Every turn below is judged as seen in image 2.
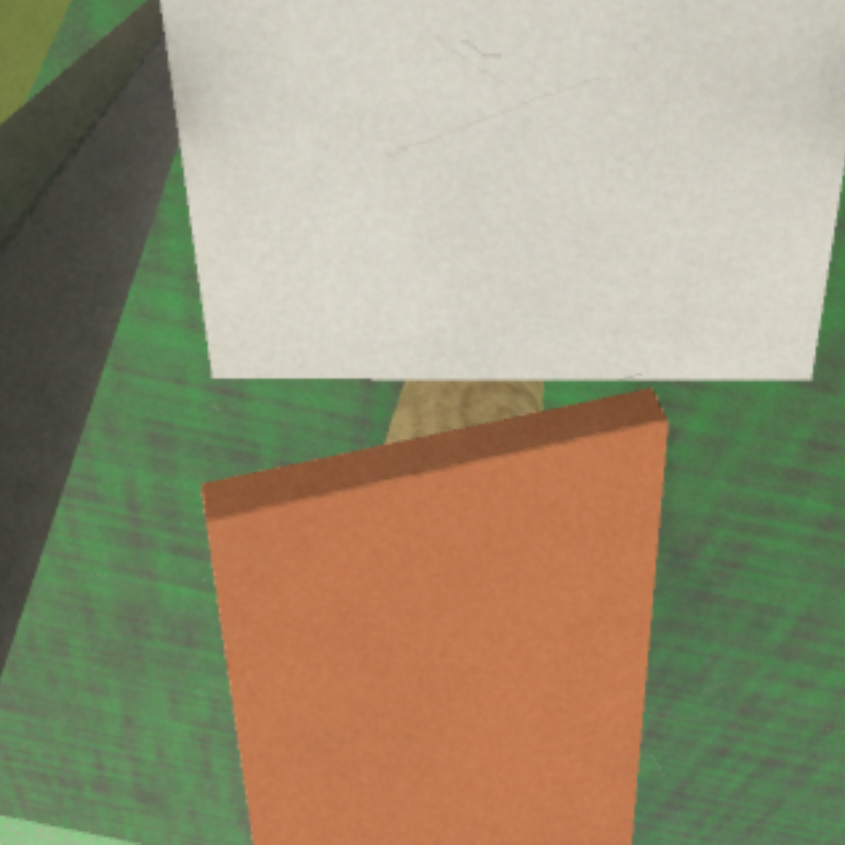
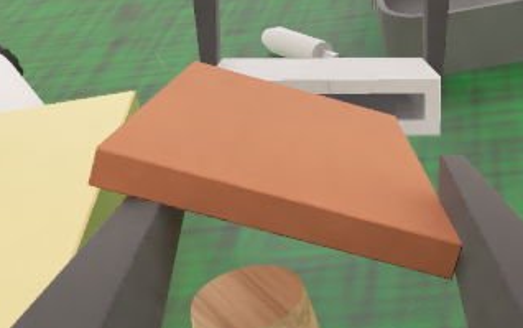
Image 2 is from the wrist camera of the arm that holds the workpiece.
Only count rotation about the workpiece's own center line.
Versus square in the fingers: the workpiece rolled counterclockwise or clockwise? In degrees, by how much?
Clockwise, 16°

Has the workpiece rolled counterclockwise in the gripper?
No
